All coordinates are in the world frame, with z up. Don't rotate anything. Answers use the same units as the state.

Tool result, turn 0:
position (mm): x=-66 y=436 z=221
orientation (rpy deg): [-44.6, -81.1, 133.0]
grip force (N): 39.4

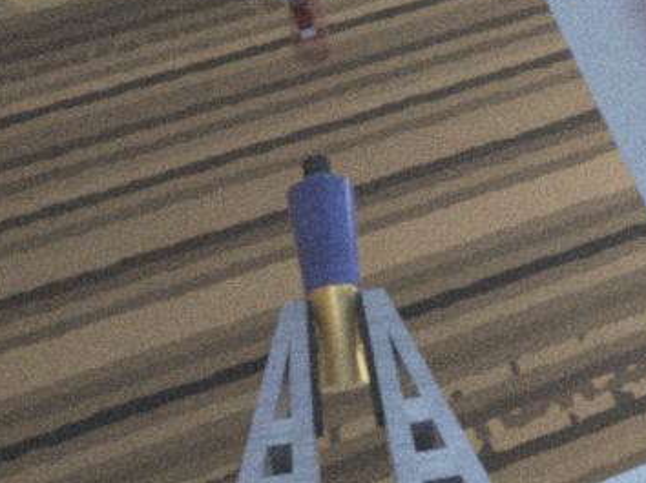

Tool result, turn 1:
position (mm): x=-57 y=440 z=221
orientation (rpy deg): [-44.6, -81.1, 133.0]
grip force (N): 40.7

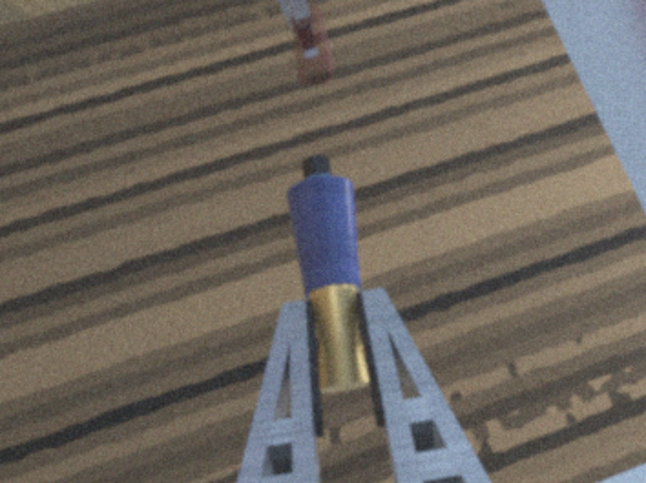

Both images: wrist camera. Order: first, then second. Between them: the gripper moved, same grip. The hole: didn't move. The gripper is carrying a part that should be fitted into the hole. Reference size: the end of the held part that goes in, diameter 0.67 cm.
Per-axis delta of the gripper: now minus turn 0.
x=9 y=4 z=0

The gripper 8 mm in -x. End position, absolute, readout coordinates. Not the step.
x=-65 y=440 z=221
